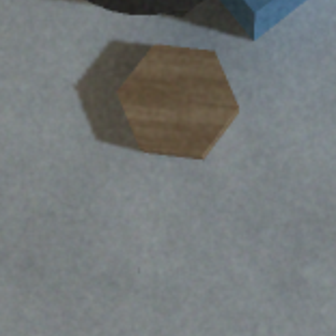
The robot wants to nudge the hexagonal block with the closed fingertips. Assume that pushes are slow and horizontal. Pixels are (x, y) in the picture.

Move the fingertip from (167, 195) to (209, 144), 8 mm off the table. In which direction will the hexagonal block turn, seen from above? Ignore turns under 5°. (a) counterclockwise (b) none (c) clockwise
a
